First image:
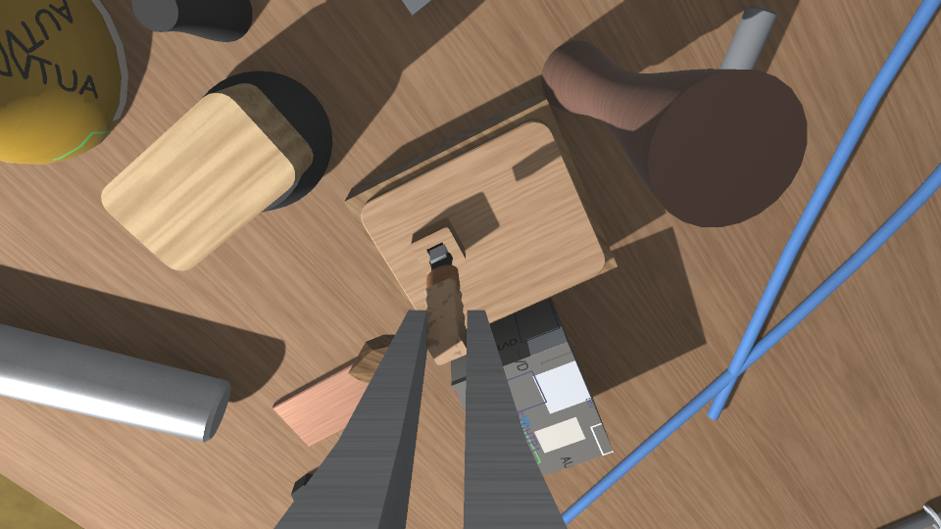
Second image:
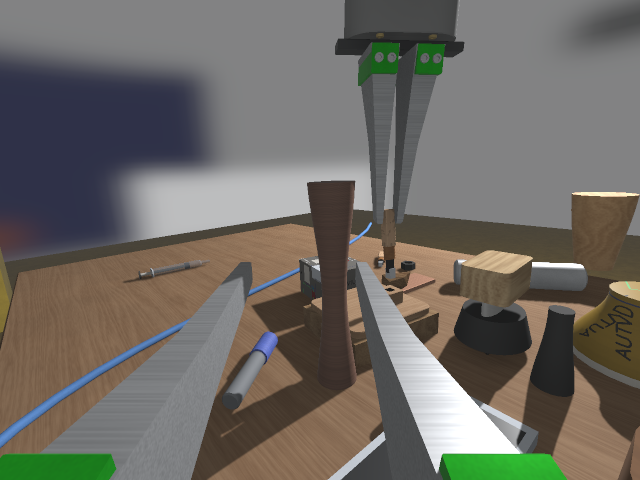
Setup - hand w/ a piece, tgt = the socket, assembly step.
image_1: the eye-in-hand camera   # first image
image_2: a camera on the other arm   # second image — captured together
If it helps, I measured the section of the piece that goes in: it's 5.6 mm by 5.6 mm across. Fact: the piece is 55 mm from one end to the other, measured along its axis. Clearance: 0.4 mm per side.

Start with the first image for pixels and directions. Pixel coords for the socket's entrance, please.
(438, 253)
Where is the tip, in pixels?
(440, 253)
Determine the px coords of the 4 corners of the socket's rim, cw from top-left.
(426, 249), (442, 242), (450, 256), (434, 263)
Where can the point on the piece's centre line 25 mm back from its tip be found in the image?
(443, 290)
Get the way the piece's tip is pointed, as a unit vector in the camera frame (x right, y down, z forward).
[-0.08, -0.46, 0.88]
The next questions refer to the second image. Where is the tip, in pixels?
(390, 277)
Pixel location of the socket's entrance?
(389, 289)
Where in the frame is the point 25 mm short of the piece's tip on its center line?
(389, 247)
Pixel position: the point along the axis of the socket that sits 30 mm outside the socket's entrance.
(390, 255)
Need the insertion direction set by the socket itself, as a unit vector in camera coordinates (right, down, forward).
[0.04, 0.98, 0.22]
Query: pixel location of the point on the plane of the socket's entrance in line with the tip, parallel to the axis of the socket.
(390, 292)
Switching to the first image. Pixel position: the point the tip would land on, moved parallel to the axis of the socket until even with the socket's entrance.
(440, 240)
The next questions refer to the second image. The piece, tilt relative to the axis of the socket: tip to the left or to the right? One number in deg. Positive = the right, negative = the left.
3.4
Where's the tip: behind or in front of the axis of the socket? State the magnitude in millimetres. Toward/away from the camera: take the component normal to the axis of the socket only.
in front, 5.3 mm
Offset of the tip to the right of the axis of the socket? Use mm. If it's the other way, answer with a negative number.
0.6
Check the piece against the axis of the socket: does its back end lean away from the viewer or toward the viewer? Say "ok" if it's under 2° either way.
away
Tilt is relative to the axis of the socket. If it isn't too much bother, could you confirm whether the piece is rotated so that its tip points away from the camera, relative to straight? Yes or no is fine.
No
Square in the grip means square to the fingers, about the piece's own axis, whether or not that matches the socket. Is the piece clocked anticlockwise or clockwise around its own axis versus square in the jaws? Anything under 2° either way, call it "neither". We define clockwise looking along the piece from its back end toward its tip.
anticlockwise
